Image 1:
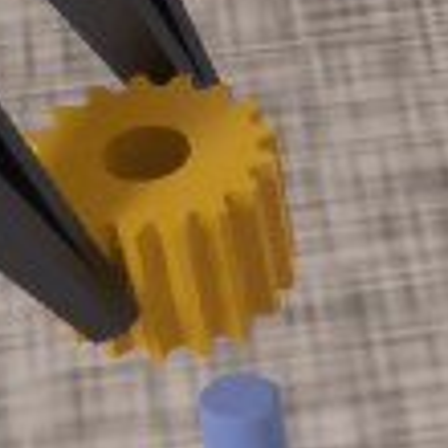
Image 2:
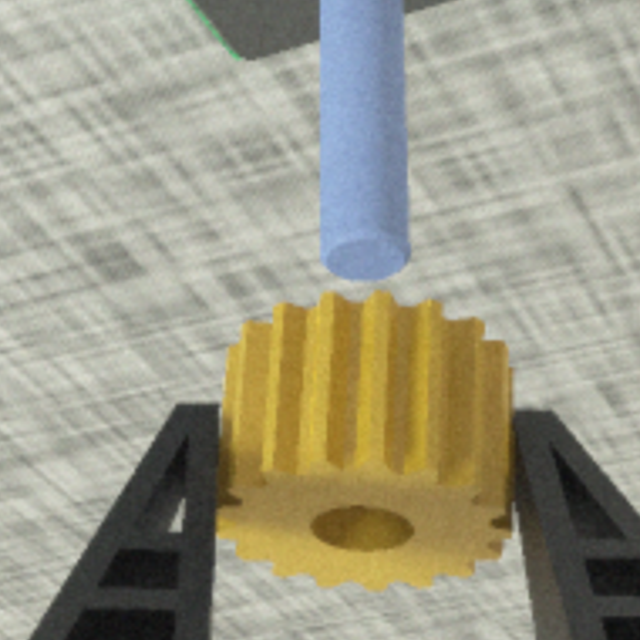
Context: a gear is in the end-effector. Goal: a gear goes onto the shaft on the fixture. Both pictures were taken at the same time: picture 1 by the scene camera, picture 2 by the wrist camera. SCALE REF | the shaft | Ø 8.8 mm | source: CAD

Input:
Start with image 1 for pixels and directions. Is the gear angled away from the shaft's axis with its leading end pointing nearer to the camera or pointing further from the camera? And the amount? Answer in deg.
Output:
Further, 3°

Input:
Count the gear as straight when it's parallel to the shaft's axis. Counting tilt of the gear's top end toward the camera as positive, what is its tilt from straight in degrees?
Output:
3°

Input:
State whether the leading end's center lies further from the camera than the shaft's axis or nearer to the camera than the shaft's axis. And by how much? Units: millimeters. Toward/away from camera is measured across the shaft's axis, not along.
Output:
Further, 2 mm

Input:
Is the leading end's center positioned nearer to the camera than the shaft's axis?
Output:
No

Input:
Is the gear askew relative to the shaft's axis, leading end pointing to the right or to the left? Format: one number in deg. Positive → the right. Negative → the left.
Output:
1
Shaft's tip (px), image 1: [237, 395]
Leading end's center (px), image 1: [172, 278]
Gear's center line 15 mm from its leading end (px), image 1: [148, 164]
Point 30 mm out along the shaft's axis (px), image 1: [198, 163]
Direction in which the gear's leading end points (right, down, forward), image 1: [0.02, 0.69, 0.72]
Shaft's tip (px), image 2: [365, 261]
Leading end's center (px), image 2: [369, 366]
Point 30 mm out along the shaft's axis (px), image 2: [369, 542]
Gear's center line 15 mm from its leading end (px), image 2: [362, 514]
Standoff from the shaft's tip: 15 mm
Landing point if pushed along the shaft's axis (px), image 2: [367, 231]
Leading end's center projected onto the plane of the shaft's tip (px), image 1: [191, 388]

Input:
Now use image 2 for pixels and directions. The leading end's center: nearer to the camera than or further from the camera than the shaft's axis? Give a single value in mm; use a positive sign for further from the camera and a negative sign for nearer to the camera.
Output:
-5
